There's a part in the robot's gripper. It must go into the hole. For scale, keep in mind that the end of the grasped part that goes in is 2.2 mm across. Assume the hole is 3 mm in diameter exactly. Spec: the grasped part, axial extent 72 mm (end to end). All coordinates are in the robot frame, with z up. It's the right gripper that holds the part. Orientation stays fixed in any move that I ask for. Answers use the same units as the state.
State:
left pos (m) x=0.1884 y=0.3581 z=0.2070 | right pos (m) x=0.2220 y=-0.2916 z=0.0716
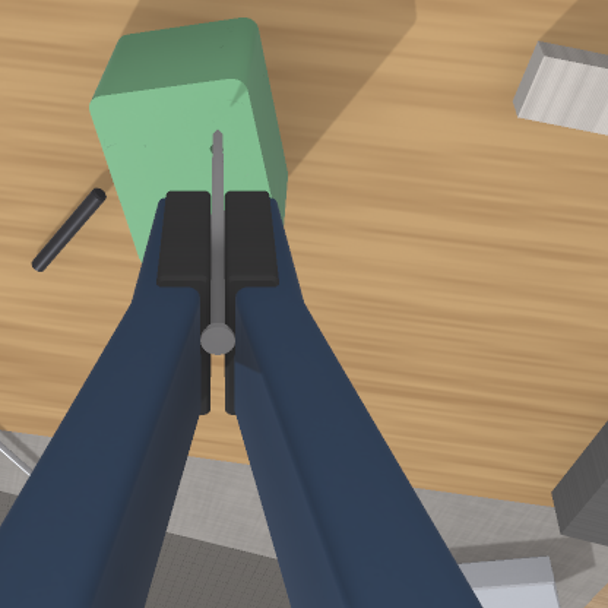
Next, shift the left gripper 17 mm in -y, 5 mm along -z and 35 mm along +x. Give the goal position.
x=0.2234 y=0.3411 z=0.2020

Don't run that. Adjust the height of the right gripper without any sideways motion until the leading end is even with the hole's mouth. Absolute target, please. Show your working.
Now at x=0.2220 y=-0.2916 z=0.0716
Move by x=0.0000 y=0.0000 z=-0.0027
x: 0.2220 + 0.0000 = 0.2220
y: -0.2916 + 0.0000 = -0.2916
z: 0.0716 - 0.0027 = 0.0689
Final answer: x=0.2220 y=-0.2916 z=0.0689
